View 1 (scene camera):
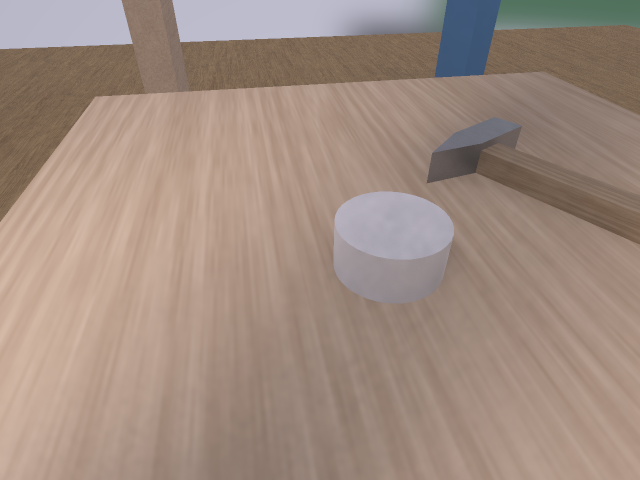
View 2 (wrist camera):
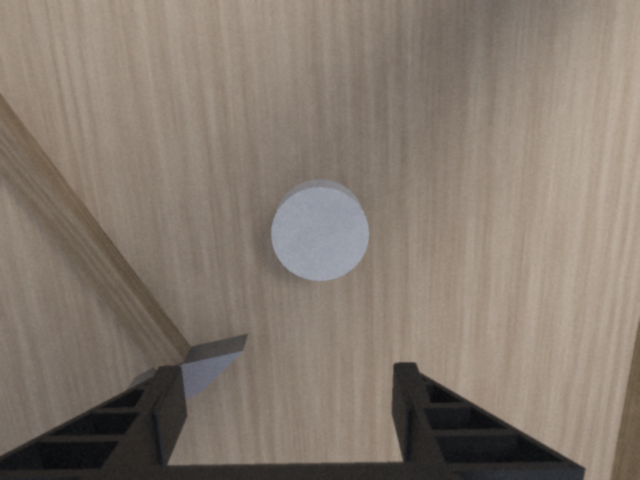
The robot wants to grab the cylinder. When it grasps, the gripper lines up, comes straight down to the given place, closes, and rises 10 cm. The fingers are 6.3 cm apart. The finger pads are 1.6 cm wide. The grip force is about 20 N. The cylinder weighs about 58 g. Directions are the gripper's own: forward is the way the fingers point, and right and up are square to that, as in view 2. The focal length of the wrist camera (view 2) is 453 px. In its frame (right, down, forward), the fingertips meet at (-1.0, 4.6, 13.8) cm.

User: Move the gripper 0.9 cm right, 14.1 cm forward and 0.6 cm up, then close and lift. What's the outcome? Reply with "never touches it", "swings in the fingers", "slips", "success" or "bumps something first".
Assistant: success
